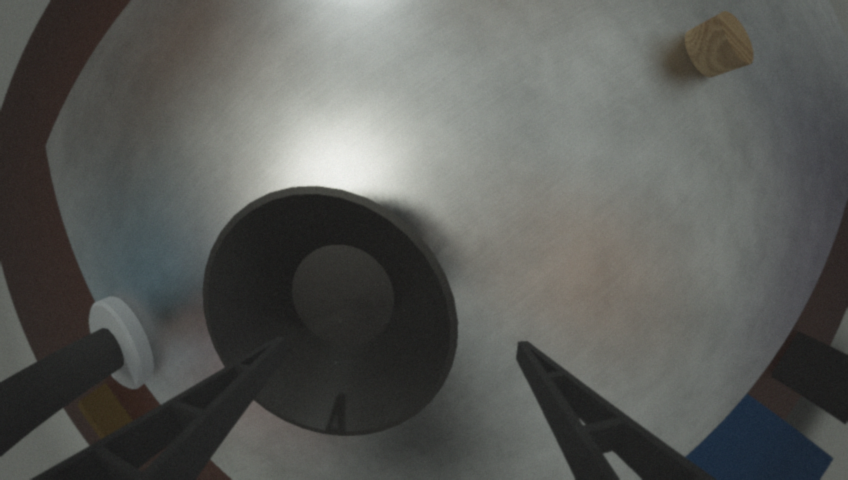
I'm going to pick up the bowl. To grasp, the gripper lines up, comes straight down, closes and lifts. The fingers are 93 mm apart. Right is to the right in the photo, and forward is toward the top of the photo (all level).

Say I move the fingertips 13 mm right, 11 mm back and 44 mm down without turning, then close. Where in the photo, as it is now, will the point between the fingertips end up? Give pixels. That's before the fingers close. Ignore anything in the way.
[430, 332]

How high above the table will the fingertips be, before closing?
25 mm

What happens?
It swings in the fingers, since they grip too far from its center of mass.

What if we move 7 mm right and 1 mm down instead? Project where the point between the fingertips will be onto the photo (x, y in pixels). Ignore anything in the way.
[417, 352]

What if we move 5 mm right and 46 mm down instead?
[415, 311]

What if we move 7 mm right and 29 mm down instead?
[418, 324]

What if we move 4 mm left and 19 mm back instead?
[390, 391]

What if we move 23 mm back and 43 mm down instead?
[405, 352]

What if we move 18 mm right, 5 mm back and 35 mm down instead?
[440, 327]

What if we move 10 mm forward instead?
[397, 329]
